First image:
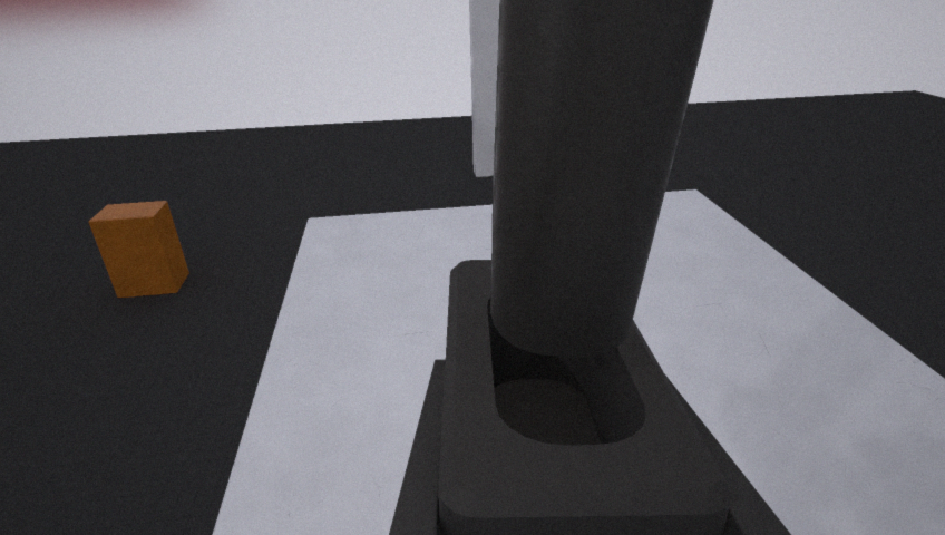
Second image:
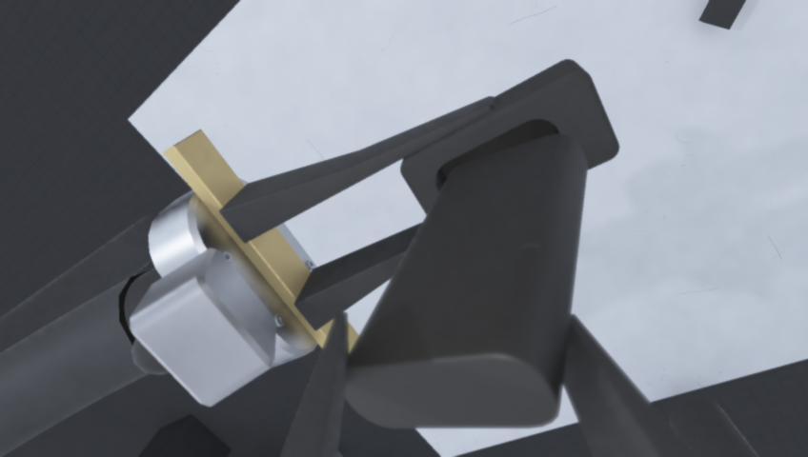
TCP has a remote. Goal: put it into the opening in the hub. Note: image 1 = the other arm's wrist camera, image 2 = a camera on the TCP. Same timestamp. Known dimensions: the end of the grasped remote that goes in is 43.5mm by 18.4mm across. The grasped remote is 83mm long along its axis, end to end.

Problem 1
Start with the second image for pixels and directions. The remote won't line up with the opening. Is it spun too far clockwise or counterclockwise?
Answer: It's spun 3° too far clockwise.

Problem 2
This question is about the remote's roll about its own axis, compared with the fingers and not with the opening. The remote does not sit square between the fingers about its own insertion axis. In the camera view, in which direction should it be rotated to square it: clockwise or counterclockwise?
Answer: Clockwise

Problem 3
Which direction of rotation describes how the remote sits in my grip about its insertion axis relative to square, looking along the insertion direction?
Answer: Counterclockwise

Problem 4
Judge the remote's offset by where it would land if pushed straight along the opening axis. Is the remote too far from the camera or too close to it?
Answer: Too close to the camera, by 1.6 mm.

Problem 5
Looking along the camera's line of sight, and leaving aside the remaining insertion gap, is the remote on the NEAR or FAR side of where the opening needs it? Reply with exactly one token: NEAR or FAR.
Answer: NEAR

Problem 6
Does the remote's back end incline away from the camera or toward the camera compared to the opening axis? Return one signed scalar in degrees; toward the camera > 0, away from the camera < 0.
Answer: -5

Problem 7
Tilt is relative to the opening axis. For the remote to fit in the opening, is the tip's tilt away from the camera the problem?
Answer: No

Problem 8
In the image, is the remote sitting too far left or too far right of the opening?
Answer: Right

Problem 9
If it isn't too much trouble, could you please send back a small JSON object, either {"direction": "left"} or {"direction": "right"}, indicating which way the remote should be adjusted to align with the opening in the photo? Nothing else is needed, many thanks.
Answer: {"direction": "left"}

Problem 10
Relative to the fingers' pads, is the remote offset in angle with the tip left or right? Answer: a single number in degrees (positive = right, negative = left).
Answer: 21

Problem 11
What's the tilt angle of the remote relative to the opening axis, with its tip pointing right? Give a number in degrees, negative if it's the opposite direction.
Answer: 15

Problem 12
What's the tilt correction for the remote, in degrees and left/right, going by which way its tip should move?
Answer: 15° left
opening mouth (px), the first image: [553, 346]
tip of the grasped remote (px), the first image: [551, 251]
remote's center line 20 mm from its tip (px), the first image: [566, 128]
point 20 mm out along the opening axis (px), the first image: [561, 224]
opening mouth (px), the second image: [498, 166]
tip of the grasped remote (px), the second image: [513, 175]
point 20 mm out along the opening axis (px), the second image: [501, 190]
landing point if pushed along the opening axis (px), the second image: [510, 159]
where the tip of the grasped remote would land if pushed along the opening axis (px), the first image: [547, 332]

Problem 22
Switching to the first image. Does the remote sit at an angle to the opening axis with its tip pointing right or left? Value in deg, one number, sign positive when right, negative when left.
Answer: -3

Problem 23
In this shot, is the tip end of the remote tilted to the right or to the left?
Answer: It's tilted to the left.
